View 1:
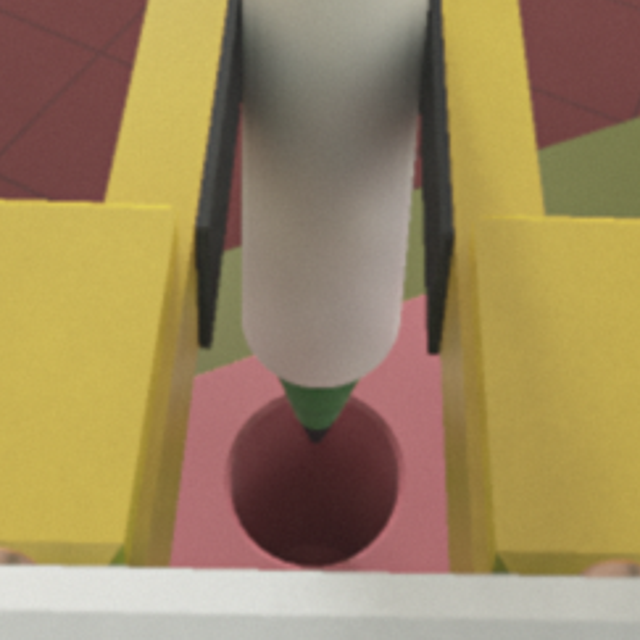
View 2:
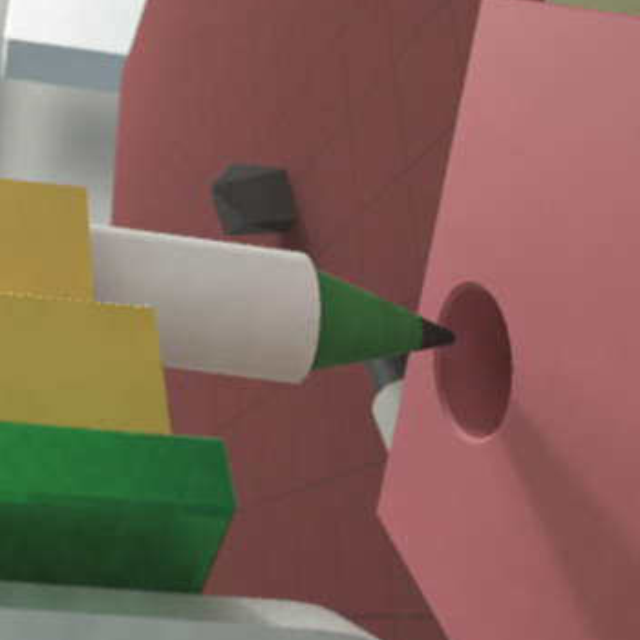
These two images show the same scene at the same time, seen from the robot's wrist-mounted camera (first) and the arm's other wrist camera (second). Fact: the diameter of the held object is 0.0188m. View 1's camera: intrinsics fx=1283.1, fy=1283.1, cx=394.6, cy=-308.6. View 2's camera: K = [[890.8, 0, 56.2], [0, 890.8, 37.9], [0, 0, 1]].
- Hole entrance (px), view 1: [315, 473]
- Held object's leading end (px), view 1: [316, 436]
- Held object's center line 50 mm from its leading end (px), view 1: [328, 156]
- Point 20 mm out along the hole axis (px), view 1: [319, 372]
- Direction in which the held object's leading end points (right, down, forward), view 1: [-0.06, 0.88, 0.46]
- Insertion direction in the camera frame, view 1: [-0.06, 0.88, 0.46]
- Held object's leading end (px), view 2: [452, 337]
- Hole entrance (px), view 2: [469, 360]
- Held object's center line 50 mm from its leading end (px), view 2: [127, 294]
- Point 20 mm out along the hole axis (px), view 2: [337, 342]
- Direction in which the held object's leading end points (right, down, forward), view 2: [0.99, 0.14, 0.03]
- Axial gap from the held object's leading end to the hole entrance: 1 mm
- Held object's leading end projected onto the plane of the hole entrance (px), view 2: [459, 338]
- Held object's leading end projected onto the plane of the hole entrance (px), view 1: [315, 442]
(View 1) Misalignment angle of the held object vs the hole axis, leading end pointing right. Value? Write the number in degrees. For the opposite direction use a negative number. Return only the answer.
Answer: 0
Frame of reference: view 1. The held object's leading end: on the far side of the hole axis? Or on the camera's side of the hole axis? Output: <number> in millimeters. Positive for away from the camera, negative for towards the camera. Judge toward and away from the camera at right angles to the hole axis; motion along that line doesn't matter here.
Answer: 4
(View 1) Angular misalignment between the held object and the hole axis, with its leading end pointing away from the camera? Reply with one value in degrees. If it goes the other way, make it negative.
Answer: 0
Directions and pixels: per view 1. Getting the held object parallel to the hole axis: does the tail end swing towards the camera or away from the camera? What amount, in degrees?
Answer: 0°
